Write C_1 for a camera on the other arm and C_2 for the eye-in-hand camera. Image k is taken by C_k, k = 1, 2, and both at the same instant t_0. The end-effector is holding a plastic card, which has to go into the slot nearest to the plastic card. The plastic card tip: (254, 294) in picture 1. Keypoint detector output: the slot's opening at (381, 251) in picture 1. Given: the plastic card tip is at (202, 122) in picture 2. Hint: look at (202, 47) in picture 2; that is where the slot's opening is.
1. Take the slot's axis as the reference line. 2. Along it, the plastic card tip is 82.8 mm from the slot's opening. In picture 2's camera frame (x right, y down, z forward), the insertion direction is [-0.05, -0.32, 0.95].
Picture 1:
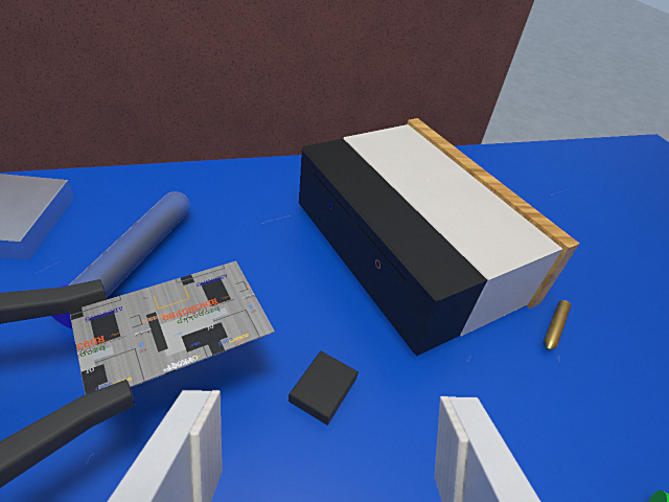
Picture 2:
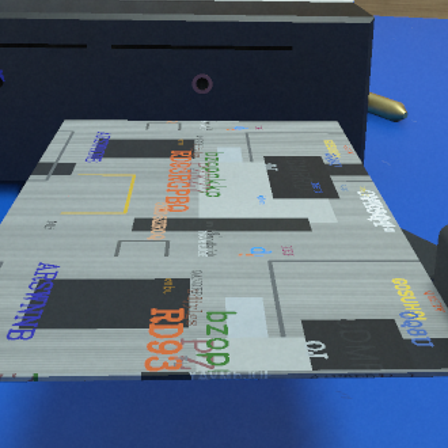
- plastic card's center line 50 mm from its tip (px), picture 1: (158, 326)
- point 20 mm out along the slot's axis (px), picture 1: (353, 260)
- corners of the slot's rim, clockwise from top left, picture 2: (114, 44), (289, 46), (288, 50), (114, 48)
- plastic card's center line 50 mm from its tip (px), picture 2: (201, 223)
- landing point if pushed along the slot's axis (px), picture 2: (202, 47)
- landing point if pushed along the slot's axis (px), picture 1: (381, 251)

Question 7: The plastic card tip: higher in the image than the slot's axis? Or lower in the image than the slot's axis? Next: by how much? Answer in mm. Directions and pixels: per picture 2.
0.0 mm
